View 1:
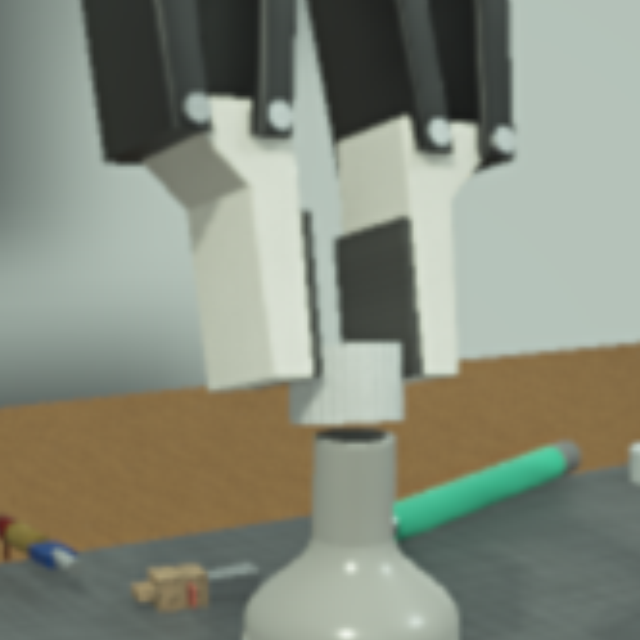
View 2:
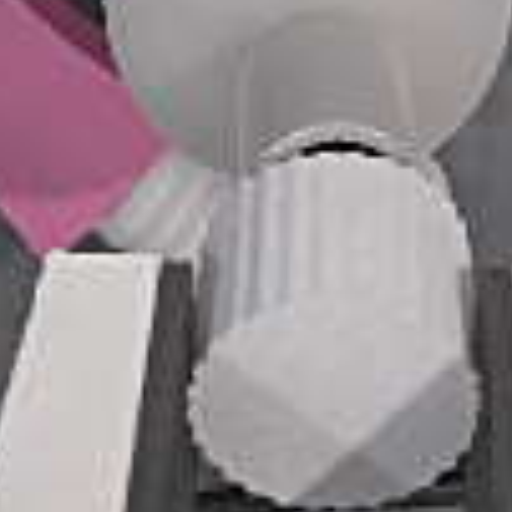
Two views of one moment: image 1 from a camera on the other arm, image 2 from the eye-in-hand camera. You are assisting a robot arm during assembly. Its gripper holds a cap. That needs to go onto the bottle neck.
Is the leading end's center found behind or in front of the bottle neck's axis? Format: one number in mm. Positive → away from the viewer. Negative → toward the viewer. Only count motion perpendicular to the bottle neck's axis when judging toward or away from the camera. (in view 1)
+1.8
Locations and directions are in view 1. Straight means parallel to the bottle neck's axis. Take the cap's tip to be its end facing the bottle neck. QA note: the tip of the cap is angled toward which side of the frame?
Right
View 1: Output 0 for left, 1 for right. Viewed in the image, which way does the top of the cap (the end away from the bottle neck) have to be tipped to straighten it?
1
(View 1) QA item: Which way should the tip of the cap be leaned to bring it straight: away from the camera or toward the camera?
The tip should be leaned 11° away from the camera.
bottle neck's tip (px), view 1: [354, 435]
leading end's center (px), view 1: [347, 421]
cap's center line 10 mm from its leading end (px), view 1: [344, 361]
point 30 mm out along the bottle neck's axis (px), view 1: [357, 254]
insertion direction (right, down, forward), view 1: [-0.01, 0.97, 0.24]
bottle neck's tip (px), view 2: [335, 210]
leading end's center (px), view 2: [335, 255]
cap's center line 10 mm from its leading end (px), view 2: [334, 373]
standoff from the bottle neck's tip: 2.0 mm
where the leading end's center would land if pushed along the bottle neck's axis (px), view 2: [333, 238]
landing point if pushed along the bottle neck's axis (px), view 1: [346, 433]
